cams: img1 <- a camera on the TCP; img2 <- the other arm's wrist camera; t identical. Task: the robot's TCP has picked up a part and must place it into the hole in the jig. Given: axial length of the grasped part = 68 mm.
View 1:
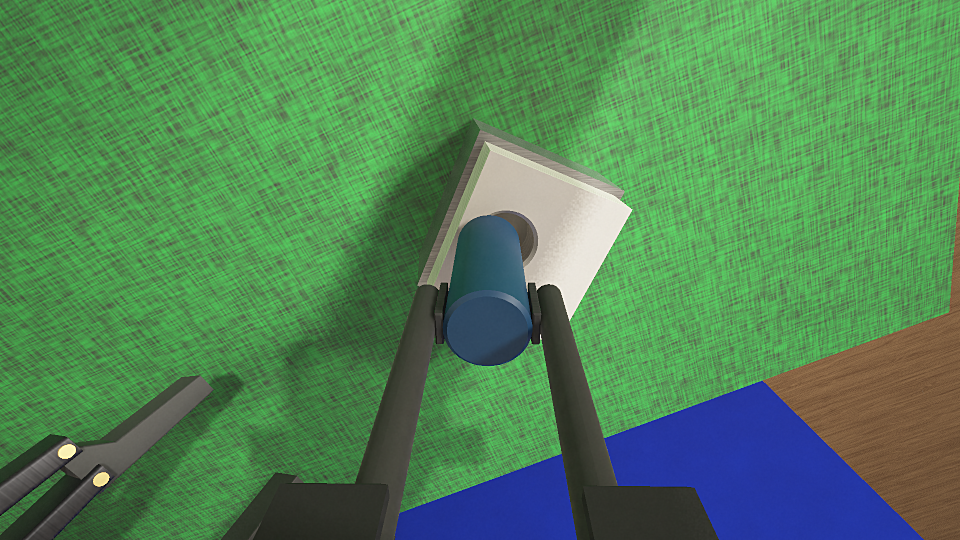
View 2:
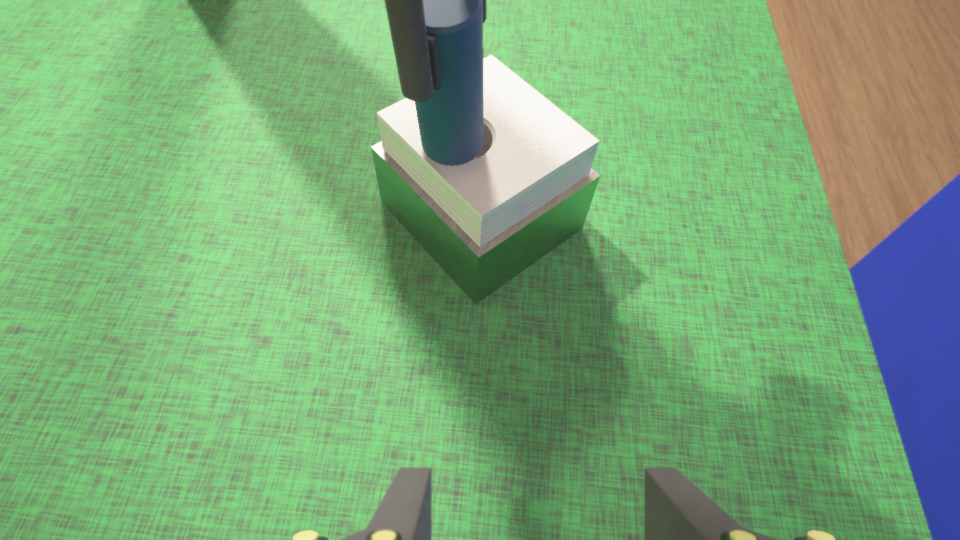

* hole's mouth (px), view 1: (504, 243)
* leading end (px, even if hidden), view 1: (488, 243)
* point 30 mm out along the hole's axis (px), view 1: (515, 273)
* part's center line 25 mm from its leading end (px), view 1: (488, 268)
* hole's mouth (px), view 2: (462, 135)
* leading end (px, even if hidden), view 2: (452, 142)
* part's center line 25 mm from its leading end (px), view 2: (449, 99)
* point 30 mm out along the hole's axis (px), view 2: (463, 77)
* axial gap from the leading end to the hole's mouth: 1 mm
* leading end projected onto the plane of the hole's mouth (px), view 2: (452, 145)
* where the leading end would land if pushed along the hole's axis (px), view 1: (488, 242)
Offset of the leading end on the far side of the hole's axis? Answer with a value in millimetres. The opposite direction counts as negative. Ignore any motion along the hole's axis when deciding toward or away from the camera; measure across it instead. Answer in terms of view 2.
-6
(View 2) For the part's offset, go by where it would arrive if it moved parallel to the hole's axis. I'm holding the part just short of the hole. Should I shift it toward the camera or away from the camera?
I should shift it away from the camera.
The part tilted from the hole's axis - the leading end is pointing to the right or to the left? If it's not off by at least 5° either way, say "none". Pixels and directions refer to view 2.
none
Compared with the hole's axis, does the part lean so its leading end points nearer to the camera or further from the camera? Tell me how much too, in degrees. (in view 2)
6° further
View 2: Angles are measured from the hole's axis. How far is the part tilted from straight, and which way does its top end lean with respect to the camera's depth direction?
6 degrees, top end toward the camera
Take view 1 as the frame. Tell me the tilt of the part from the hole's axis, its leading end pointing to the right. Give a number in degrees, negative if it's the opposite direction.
6
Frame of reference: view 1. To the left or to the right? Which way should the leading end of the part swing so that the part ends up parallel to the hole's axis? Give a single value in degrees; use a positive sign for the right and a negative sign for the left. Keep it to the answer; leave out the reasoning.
-6
